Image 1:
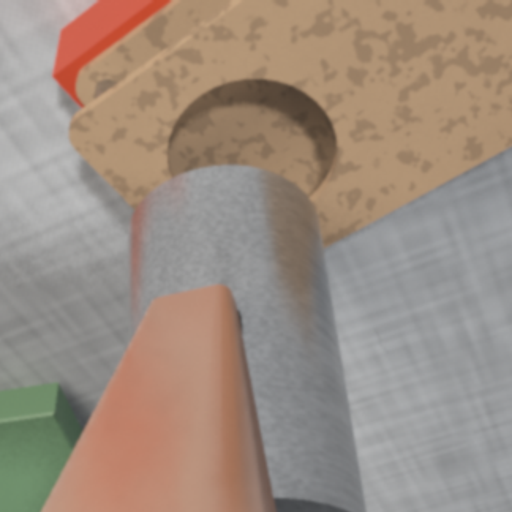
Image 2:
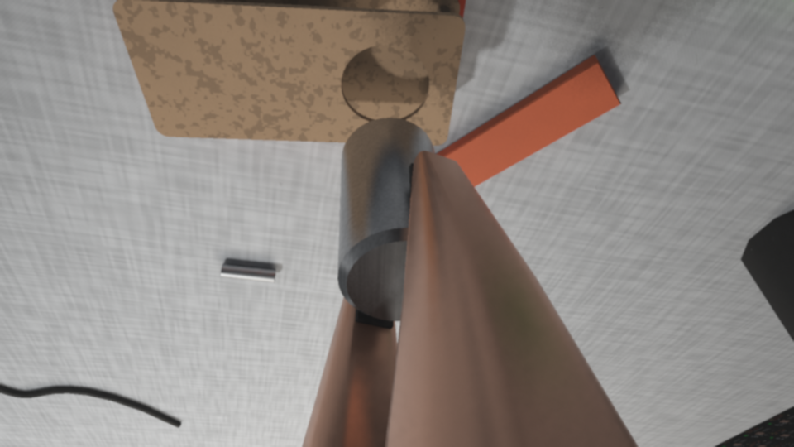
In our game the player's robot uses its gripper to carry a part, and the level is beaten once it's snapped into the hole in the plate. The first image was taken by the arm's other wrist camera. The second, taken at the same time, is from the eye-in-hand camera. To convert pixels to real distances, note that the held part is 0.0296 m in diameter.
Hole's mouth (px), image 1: (252,157)
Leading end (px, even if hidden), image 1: (223,228)
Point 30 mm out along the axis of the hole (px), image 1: (259,268)
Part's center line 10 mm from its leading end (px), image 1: (227,278)
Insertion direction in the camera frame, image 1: [-0.02, -0.77, 0.63]
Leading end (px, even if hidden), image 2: (388,157)
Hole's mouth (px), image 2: (385,87)
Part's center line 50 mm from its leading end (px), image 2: (400,264)
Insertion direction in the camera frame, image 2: [-0.02, -0.72, 0.69]
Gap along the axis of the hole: 27.9 mm
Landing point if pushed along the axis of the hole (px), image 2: (387,108)
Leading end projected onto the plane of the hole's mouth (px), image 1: (220,126)

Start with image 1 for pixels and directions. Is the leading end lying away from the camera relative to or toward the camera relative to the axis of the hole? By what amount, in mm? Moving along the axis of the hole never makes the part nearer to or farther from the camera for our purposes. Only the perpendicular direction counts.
Toward, 6.6 mm

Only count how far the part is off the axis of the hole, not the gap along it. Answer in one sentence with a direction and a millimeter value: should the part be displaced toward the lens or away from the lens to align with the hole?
It should be displaced 6.6 mm away from the lens.

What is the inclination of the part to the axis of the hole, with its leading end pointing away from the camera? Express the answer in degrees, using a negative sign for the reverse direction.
-8

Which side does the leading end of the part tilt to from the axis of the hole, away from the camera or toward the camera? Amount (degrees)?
Toward, 8 deg

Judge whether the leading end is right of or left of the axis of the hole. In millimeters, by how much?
Left, 5.4 mm

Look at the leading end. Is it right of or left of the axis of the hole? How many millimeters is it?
Left, 5.4 mm

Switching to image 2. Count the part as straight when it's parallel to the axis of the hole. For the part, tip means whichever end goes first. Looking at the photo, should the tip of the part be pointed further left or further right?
It should be pointed further right.
